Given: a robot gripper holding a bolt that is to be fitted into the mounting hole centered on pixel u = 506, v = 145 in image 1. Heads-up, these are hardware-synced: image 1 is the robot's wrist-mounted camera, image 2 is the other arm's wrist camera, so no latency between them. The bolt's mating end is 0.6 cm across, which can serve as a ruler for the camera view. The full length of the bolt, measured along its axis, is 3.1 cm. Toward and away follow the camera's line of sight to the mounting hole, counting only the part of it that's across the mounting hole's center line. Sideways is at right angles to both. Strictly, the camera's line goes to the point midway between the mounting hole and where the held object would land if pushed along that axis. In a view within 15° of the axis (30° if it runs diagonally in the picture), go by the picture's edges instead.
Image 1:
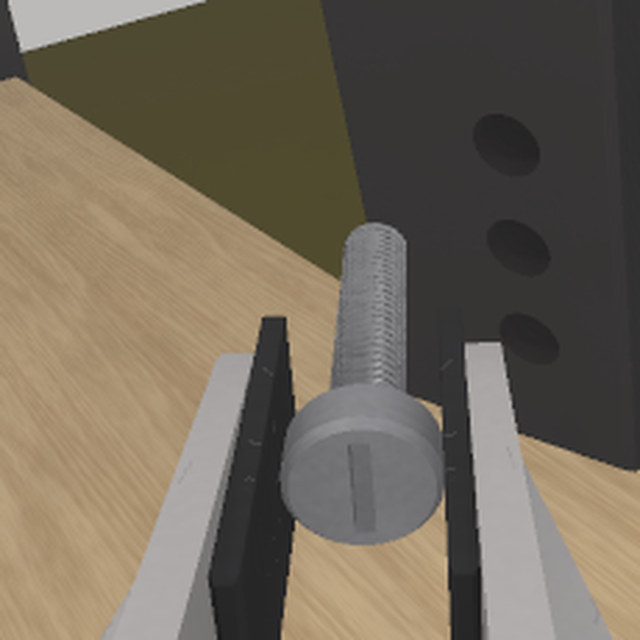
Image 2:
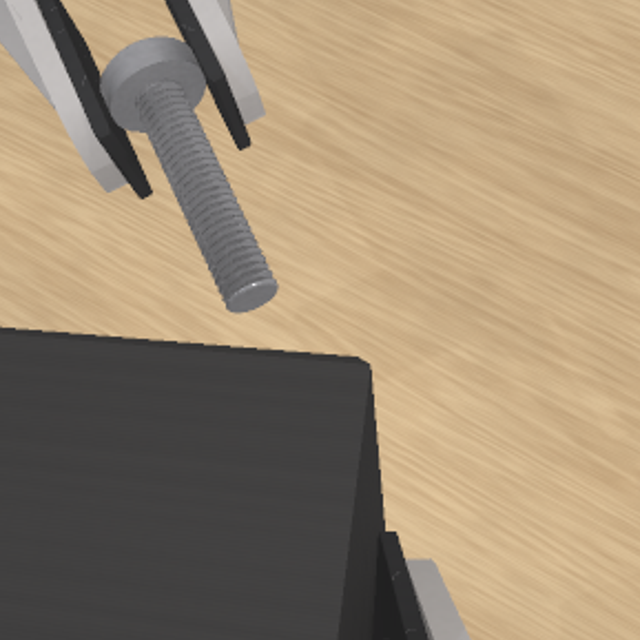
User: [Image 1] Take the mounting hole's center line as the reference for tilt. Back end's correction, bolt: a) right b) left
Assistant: b
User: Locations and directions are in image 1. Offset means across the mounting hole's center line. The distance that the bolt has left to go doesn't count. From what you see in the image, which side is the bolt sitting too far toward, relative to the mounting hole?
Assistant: The left
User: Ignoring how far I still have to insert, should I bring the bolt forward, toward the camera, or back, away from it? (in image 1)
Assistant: I should bring it forward.
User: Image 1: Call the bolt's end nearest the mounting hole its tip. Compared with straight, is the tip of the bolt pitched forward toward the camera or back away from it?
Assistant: The tip is pitched back away from the camera.
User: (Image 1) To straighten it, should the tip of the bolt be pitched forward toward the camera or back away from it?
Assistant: The tip should be pitched forward toward the camera.
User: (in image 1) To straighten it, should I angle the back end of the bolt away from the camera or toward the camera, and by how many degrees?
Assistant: Away from the camera, 27.0 degrees
